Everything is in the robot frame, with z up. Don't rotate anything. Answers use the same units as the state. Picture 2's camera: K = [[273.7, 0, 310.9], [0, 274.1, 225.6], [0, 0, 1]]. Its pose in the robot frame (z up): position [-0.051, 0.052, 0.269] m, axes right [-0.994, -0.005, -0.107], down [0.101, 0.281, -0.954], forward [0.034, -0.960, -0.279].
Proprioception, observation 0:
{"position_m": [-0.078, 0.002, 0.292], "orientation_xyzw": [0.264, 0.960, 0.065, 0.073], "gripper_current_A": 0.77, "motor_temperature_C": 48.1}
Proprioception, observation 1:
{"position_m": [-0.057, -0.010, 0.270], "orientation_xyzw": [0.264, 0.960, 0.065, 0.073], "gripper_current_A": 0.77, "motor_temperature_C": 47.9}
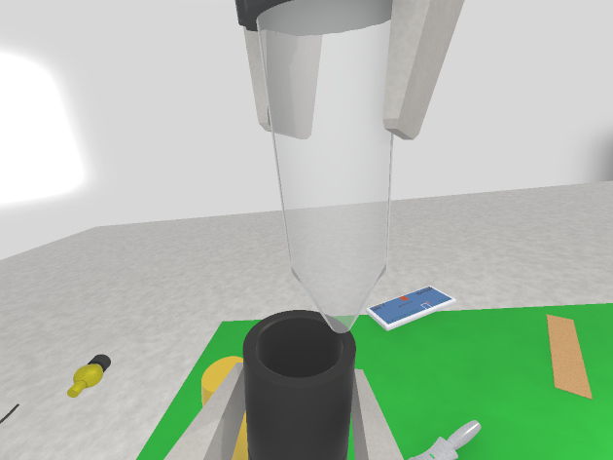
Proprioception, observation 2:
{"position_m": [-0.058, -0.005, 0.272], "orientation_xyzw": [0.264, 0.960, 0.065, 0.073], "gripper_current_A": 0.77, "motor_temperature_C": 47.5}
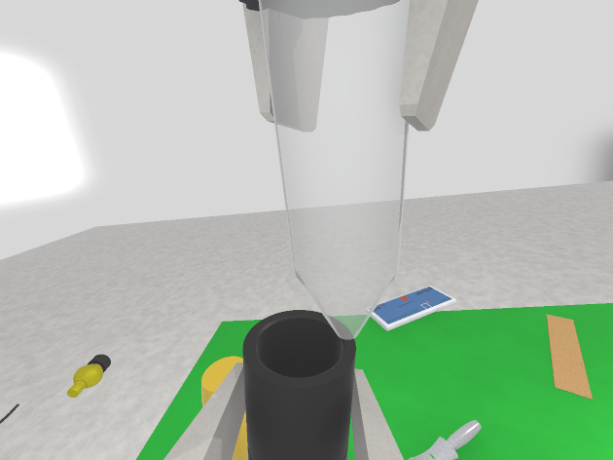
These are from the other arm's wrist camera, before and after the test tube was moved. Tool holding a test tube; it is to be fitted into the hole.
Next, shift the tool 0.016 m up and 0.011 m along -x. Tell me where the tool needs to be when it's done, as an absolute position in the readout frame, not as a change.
[-0.069, -0.005, 0.288]
